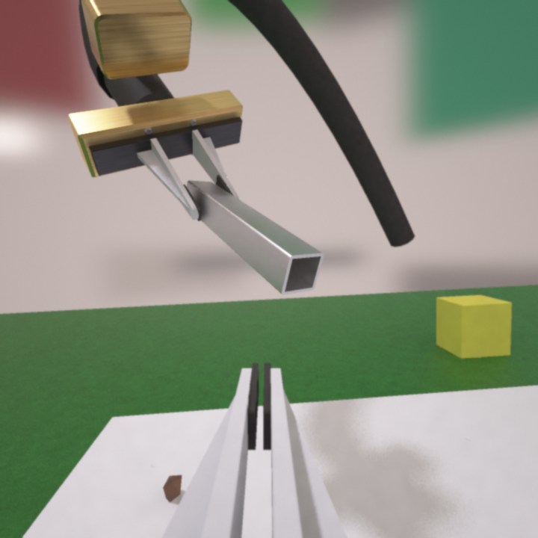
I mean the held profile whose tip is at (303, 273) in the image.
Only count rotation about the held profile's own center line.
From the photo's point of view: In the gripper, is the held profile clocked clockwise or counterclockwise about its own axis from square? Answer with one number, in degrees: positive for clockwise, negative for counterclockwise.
18
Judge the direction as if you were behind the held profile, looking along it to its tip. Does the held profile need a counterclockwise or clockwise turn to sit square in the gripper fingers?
clockwise
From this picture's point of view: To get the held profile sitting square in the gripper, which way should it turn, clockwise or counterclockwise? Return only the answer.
counterclockwise
